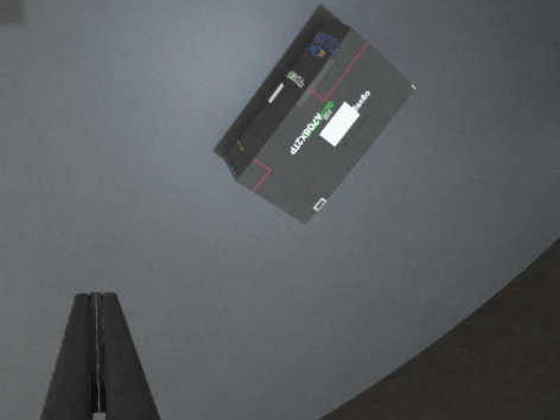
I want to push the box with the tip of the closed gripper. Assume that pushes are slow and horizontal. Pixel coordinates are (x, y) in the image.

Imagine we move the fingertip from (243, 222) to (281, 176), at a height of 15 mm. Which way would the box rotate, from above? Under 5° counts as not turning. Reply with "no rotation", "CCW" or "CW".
no rotation
